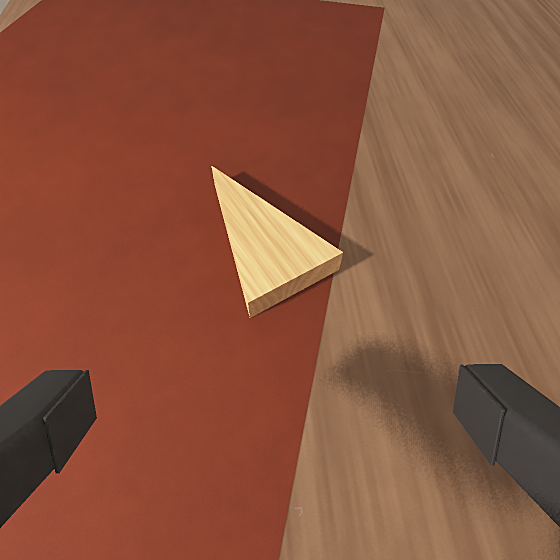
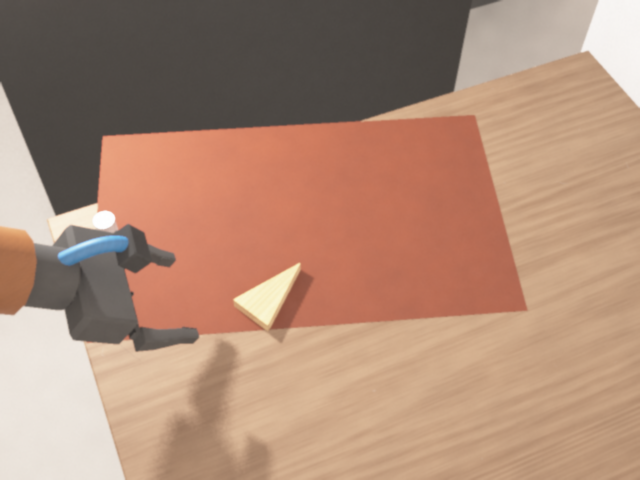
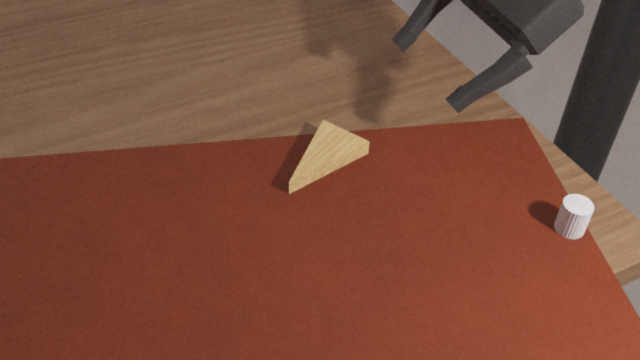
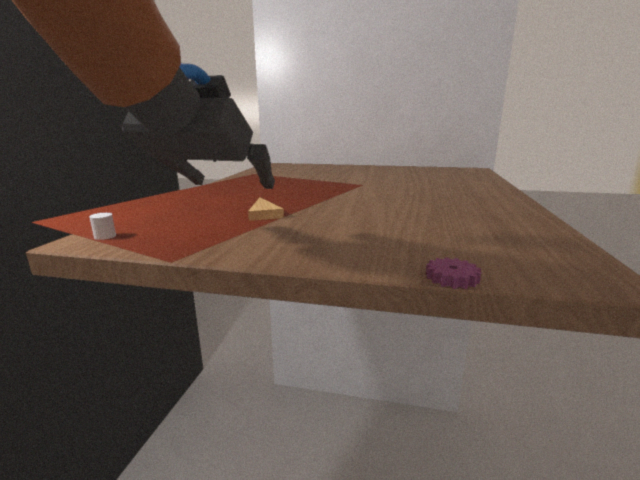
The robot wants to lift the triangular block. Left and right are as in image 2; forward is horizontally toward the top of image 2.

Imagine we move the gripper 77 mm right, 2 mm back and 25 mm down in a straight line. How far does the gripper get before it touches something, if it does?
All the way
